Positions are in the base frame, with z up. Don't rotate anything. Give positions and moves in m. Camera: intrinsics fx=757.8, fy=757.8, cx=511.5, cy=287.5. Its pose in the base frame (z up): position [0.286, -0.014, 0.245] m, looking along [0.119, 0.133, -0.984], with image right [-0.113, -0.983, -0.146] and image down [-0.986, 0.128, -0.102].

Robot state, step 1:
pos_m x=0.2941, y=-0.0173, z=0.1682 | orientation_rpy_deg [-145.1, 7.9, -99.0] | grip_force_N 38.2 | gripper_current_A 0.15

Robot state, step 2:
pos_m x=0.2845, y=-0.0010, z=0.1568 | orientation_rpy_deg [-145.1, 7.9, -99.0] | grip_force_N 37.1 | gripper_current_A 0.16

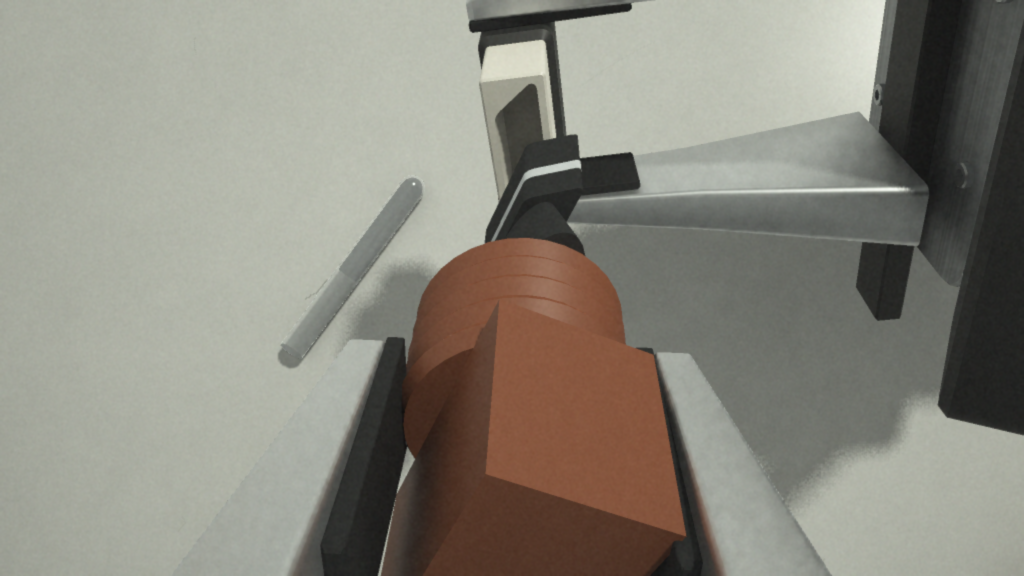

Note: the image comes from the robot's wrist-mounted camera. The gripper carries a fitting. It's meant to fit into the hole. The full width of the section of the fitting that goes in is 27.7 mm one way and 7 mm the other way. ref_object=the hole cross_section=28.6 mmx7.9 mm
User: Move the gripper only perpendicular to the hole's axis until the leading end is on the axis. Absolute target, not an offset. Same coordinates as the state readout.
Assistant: x=0.2860, y=-0.0011, z=0.1581
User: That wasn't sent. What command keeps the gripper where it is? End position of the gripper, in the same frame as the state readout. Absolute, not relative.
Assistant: x=0.2845, y=-0.0010, z=0.1568
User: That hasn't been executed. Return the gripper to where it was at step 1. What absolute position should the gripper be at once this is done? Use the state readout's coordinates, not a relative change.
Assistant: x=0.2941, y=-0.0173, z=0.1682
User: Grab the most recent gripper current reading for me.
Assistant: 0.16 A
